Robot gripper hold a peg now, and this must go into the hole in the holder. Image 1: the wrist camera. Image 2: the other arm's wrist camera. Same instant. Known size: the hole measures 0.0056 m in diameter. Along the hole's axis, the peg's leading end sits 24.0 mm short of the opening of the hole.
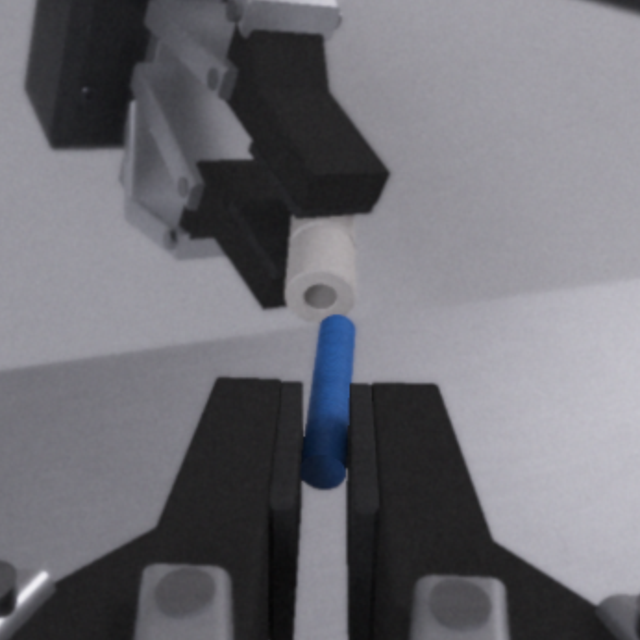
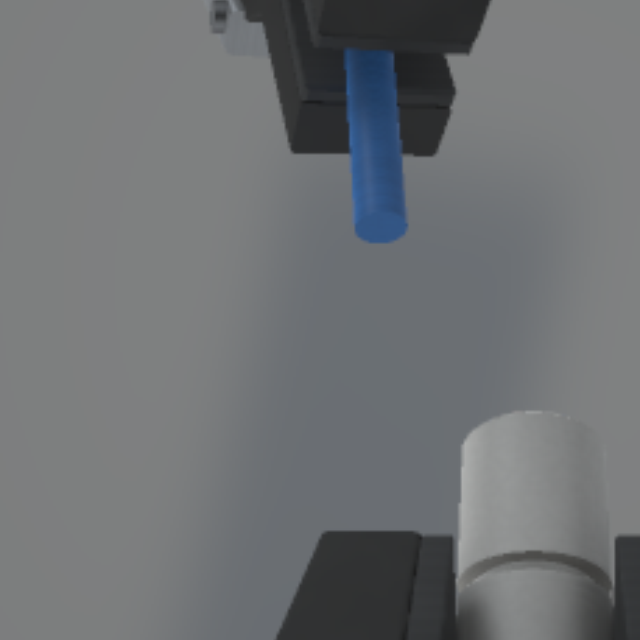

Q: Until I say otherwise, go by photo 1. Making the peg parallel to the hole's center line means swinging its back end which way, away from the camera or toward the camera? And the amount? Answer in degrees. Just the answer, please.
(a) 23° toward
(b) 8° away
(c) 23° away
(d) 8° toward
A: b
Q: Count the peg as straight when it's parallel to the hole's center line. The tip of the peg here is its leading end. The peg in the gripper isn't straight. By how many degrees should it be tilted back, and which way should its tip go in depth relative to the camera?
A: 8°, tip toward the camera
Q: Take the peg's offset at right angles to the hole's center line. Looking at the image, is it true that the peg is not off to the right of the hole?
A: No
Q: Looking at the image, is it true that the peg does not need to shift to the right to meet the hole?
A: Yes
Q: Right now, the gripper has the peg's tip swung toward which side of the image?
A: Right
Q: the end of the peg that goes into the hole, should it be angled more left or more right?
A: left
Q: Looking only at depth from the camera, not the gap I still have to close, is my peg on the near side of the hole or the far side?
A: It's on the near side.
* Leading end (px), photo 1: (337, 330)
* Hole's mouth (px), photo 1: (320, 298)
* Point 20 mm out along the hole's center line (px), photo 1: (317, 383)
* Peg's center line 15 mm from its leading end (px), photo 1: (330, 398)
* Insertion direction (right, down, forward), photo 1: [0.05, -0.56, 0.83]
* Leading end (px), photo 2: (381, 227)
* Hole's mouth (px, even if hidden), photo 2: (533, 448)
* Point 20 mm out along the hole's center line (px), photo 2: (533, 270)
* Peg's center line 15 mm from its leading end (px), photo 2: (373, 112)
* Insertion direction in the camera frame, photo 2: [-0.02, 0.77, -0.64]
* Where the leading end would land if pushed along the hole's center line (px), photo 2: (360, 437)
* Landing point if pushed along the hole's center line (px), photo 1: (338, 229)
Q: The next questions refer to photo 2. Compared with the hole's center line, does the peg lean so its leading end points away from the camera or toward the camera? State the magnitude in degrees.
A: 5° away
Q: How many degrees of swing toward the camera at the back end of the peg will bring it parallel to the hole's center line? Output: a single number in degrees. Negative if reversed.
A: -5
